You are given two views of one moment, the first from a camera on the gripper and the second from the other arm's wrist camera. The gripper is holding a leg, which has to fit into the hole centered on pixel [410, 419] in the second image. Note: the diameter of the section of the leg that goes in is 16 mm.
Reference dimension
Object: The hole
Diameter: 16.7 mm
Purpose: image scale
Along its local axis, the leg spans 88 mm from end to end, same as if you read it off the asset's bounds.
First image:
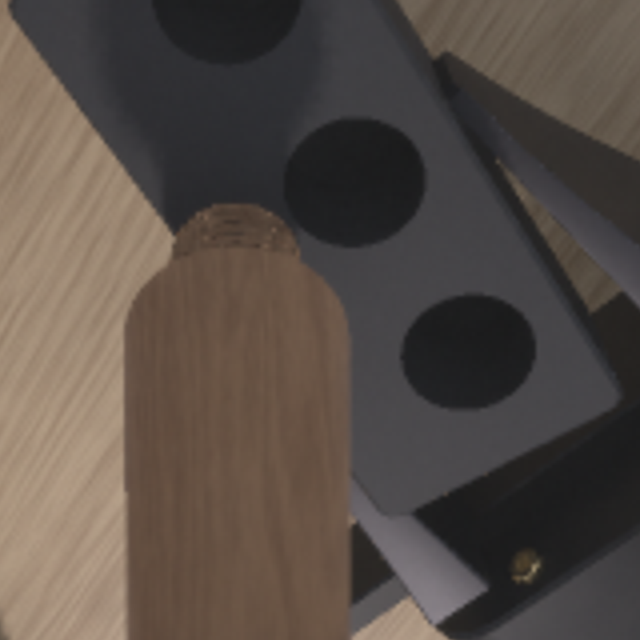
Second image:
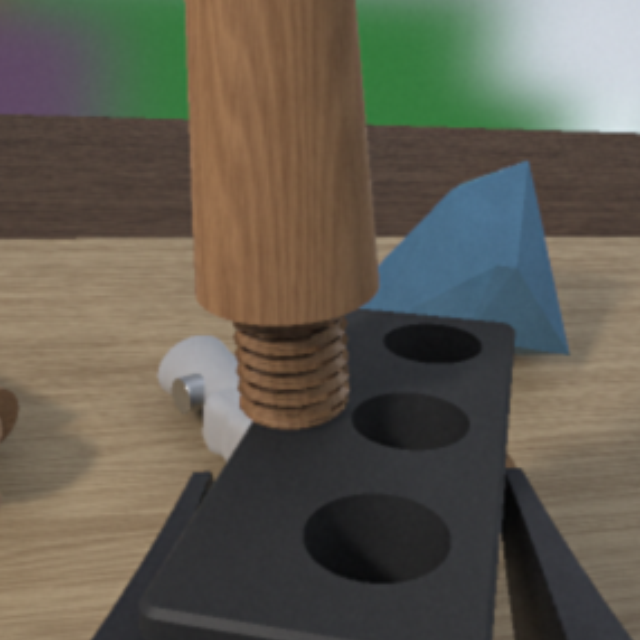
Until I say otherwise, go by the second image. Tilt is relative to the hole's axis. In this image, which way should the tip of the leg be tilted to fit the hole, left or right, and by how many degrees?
Left, 3 degrees
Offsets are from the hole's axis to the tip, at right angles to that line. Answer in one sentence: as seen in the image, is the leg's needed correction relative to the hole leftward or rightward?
Its needed correction is rightward.
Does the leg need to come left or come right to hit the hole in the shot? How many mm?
Right, 16.5 mm
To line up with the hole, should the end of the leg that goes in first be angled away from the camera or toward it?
toward
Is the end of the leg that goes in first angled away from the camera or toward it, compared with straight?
away
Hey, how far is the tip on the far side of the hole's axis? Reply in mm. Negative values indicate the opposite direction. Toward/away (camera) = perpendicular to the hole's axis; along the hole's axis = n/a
2.9
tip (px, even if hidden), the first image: (235, 257)
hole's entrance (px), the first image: (354, 183)
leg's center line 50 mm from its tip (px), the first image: (237, 533)
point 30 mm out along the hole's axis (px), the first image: (375, 306)
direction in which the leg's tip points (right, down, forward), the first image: [0.01, -0.55, 0.83]
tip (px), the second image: (294, 402)
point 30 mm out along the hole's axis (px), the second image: (421, 213)
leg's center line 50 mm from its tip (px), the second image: (273, 47)
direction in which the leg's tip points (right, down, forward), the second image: [0.03, 0.93, 0.37]
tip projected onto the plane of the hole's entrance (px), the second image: (294, 406)
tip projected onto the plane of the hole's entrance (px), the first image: (235, 254)
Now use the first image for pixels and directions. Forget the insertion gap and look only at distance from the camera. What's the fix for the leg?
Move it toward the camera.
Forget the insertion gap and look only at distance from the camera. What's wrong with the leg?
Too far from the camera.
